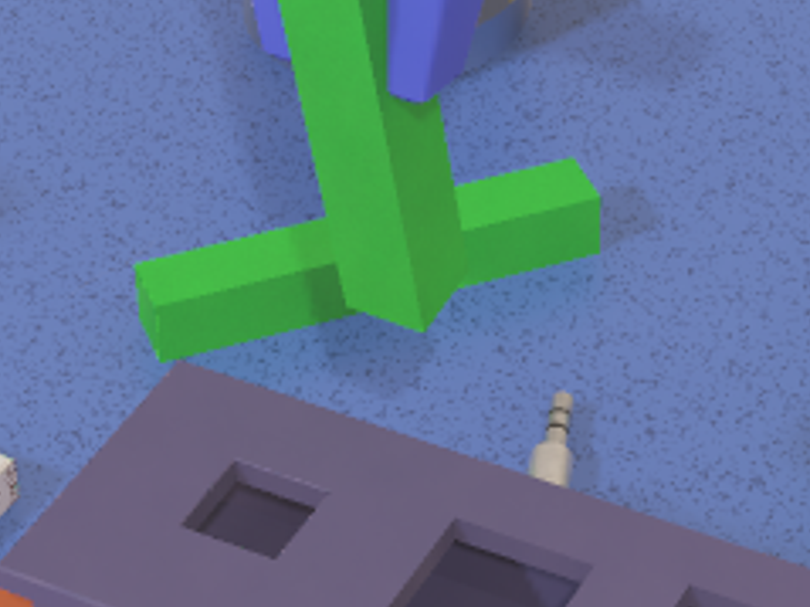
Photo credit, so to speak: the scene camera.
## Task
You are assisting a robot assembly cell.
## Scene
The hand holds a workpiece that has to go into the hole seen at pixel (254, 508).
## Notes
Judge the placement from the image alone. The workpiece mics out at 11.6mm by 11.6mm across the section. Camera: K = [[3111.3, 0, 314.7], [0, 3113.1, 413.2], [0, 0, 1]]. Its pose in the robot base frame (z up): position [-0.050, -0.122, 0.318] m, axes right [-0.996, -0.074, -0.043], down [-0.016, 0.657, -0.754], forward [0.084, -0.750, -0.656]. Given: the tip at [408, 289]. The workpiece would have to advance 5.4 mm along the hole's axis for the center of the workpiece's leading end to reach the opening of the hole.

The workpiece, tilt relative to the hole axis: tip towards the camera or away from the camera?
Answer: Away
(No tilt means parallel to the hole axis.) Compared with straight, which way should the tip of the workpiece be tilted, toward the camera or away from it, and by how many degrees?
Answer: Toward the camera, 8°
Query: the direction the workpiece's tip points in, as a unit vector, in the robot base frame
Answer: [-0.10, -0.16, -0.98]
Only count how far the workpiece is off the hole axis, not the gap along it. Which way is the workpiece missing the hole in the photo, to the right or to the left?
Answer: It's missing it to the right.
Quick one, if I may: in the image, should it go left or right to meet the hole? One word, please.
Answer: left
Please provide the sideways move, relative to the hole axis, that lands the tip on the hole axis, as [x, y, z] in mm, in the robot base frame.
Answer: [16.9, 35.9, 0.0]
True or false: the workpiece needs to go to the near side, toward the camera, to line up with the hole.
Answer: True
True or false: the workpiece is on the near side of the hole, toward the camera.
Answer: False
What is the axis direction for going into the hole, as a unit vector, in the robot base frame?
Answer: [0.00, 0.00, -1.00]
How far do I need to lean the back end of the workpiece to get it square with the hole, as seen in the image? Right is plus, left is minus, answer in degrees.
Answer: 7°
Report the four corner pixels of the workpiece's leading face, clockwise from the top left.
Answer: [392, 245], [469, 272], [424, 334], [346, 307]
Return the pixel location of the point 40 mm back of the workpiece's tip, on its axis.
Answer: [363, 64]
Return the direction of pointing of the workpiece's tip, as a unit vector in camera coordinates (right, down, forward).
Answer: [0.16, 0.64, 0.75]
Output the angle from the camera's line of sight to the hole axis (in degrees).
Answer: 47°
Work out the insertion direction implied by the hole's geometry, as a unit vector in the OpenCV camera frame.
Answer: [0.04, 0.75, 0.66]
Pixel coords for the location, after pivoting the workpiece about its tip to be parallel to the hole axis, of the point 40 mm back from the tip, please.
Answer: [400, 29]
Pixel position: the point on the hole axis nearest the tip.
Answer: [252, 475]
